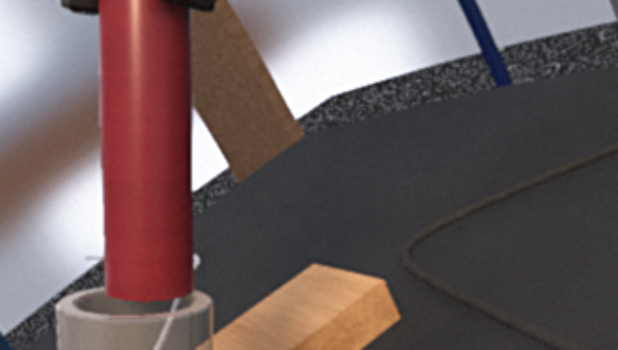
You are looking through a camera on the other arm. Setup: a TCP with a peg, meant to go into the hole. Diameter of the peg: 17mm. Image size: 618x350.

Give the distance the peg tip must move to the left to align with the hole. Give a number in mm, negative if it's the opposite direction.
3
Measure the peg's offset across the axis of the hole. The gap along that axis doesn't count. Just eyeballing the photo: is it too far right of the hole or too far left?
It's too far right.
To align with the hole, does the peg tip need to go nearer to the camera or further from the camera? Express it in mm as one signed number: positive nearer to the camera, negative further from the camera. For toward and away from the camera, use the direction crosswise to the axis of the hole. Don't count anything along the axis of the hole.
7
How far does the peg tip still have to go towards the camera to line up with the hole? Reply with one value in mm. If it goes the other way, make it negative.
7
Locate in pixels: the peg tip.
(149,291)
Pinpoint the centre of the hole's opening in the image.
(134,300)
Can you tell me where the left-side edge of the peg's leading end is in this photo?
(105,292)
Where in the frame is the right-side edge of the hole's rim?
(192,299)
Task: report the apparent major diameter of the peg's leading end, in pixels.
88 px
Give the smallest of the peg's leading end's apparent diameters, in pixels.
19 px
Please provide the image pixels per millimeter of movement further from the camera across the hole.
1.2
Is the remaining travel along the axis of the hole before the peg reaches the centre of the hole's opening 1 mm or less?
yes
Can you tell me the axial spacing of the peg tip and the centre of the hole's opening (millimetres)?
0 mm
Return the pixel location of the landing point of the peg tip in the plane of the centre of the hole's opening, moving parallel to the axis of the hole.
(149,291)
